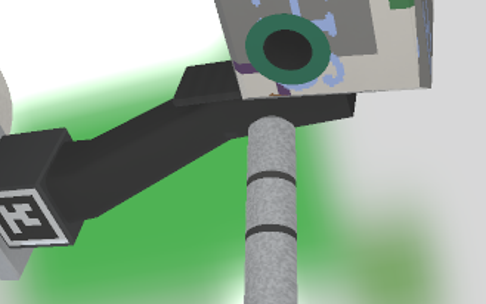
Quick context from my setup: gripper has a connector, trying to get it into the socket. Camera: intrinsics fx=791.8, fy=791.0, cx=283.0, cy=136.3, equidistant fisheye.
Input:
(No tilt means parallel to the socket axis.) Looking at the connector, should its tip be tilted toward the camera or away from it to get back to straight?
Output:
away

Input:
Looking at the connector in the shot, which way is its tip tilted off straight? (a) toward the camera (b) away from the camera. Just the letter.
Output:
a

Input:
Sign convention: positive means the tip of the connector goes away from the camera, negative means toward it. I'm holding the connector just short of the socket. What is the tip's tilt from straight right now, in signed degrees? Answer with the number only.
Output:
-13

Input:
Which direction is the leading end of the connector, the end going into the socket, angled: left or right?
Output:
left

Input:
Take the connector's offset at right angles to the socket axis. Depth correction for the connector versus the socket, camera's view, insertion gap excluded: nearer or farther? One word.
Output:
nearer
